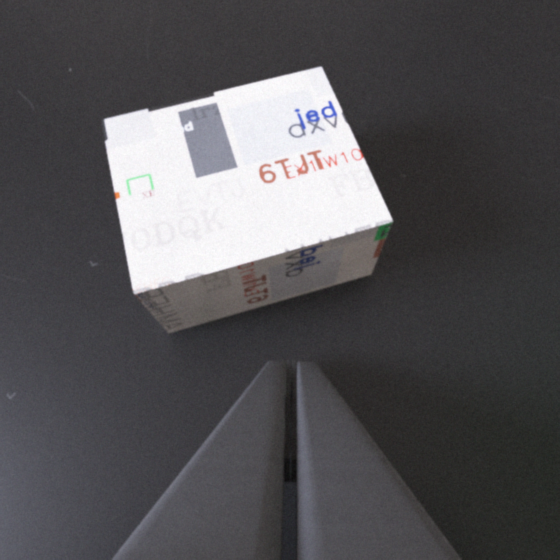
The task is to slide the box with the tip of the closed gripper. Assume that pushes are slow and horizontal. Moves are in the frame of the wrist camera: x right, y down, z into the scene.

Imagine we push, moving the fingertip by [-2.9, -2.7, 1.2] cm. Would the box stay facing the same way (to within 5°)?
No.

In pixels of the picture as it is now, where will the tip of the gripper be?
[197, 276]
